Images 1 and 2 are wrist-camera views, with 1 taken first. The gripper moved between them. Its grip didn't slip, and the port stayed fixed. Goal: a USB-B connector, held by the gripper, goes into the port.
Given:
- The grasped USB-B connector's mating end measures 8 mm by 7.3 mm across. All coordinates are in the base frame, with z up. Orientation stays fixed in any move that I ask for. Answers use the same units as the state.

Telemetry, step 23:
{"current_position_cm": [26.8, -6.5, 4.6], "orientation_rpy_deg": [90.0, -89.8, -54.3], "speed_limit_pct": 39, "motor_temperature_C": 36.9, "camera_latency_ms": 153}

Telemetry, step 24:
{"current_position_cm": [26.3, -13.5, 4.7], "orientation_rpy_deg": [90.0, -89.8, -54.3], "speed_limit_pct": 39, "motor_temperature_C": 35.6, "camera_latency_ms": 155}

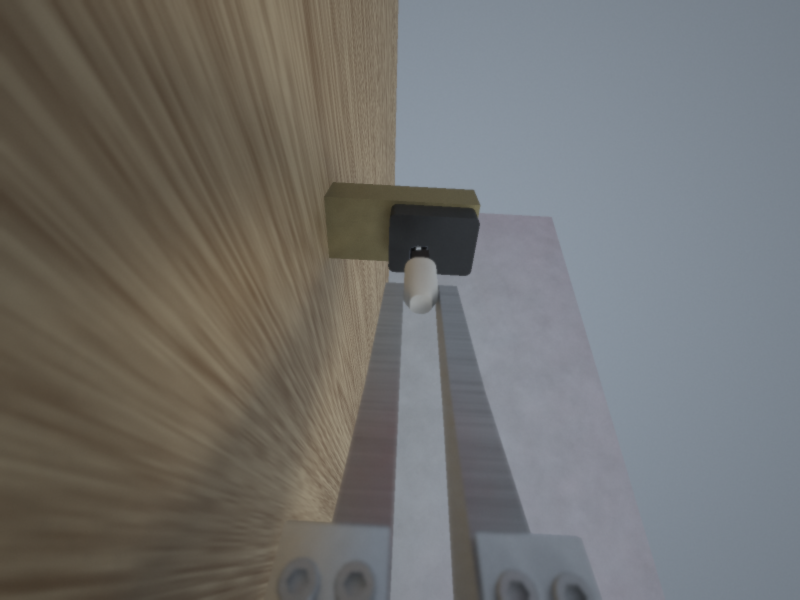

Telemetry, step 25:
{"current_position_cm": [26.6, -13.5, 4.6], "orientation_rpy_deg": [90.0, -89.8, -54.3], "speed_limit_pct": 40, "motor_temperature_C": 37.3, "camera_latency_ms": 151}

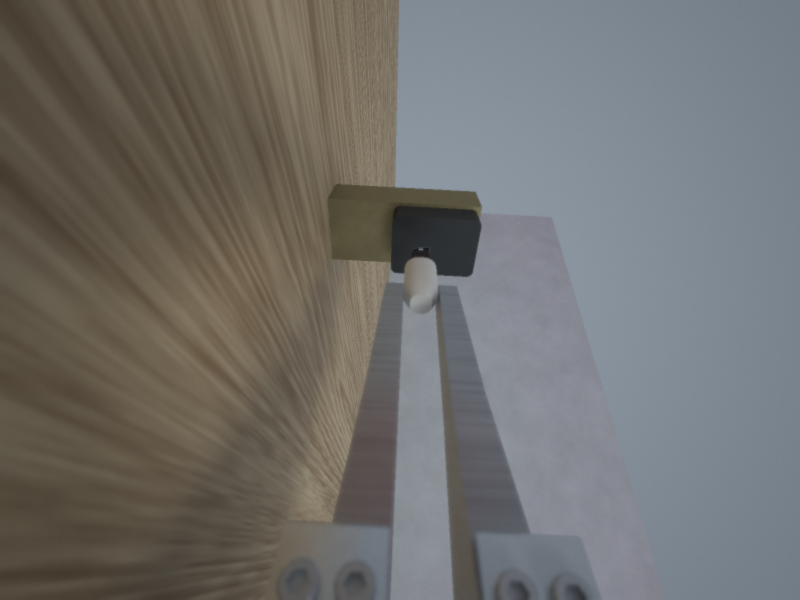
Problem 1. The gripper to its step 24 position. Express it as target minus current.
[-0.3, 0.0, 0.1]
